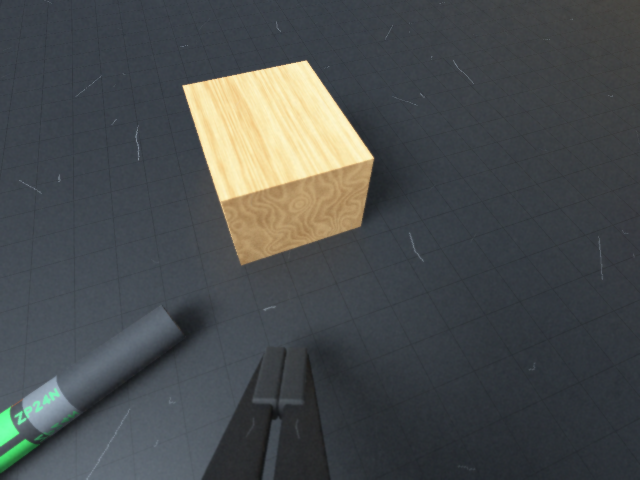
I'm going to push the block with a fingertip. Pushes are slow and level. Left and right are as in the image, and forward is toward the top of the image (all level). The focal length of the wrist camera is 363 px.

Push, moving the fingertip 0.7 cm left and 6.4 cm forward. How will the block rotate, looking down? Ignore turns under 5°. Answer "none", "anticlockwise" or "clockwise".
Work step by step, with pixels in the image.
The push goes from (286, 355) to (277, 214).
In the image, it goes mostly up.
The center of mass is at (275, 158). Projected to the push's height, it's at (276, 170).
The push's line passes through the center of mass.
Pushing up, through the center of mass, slides it with almost no turn.
Answer: none

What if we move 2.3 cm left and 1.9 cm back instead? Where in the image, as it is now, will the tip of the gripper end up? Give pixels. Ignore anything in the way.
(214, 411)
